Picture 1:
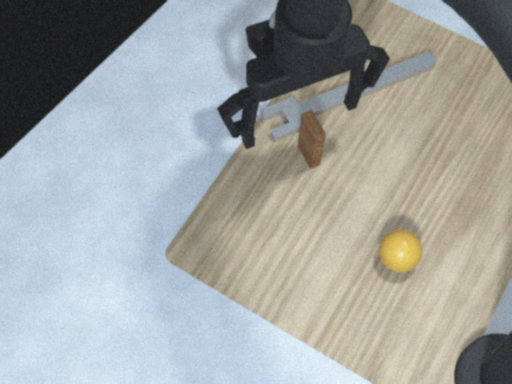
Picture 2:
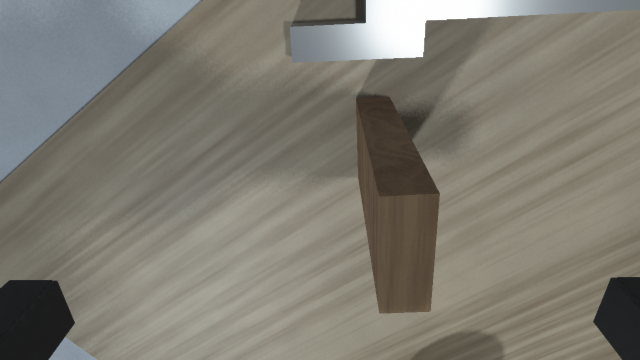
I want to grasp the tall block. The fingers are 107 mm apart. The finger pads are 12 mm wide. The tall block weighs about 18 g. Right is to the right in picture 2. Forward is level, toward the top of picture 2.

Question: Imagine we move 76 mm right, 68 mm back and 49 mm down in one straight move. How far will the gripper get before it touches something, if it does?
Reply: All the way
